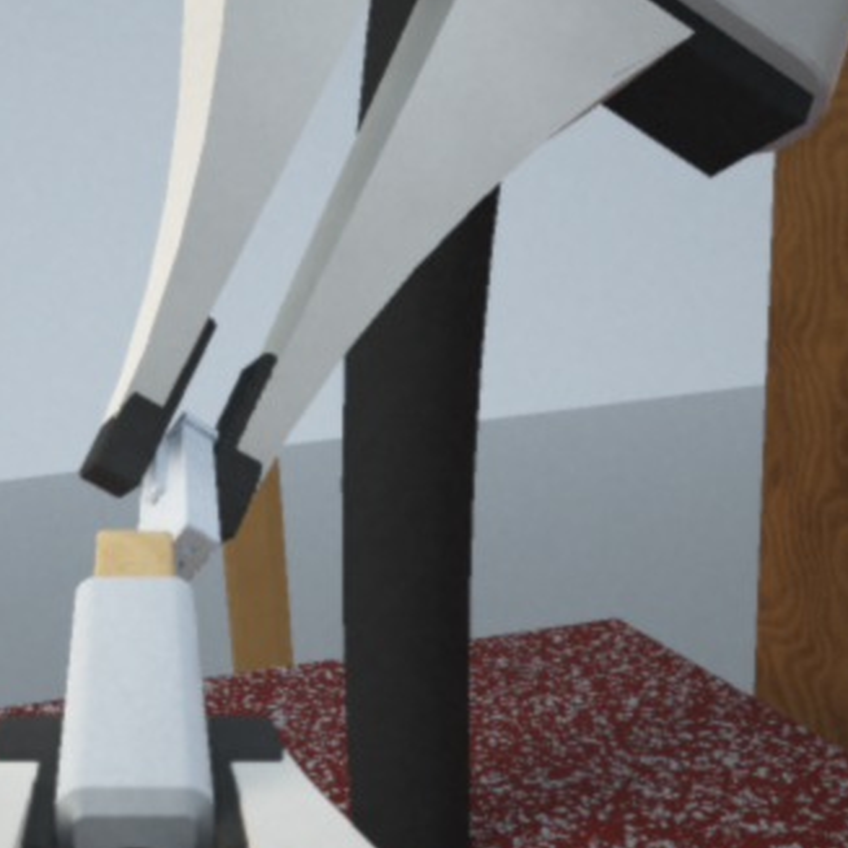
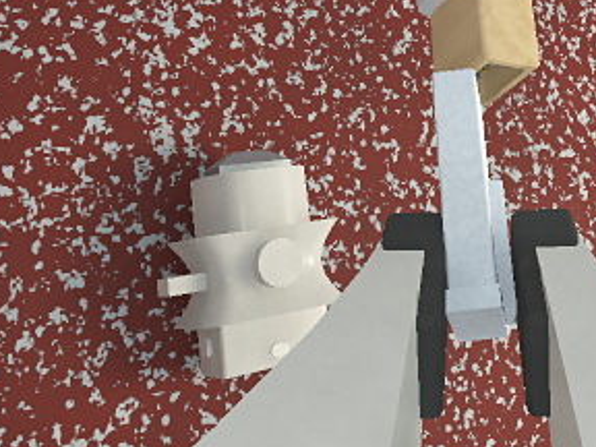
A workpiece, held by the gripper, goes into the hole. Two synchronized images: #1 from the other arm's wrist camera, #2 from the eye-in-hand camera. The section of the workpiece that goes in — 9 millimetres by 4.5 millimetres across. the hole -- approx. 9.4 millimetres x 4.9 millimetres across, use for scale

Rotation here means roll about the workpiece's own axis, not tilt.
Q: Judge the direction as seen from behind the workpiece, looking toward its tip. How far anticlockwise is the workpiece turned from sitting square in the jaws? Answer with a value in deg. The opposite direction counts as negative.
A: 4

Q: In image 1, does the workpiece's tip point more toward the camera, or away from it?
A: toward

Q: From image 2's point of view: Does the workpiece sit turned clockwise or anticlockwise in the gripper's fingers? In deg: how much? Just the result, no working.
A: anticlockwise, 4°

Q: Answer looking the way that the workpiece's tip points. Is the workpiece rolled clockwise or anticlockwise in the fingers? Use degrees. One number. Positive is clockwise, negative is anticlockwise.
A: -4
